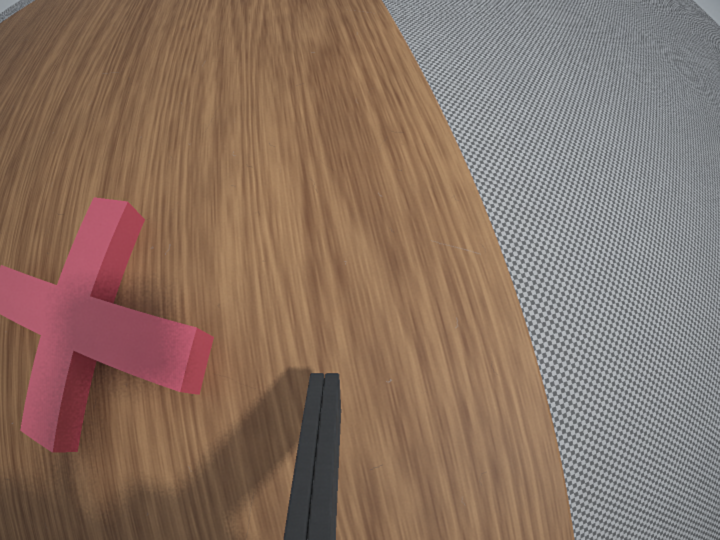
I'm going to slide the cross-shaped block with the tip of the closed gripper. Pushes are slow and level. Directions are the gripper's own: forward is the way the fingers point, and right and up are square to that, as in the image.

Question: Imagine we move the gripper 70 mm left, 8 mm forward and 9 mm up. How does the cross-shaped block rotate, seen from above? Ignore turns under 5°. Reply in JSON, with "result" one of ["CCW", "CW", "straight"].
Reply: {"result": "straight"}
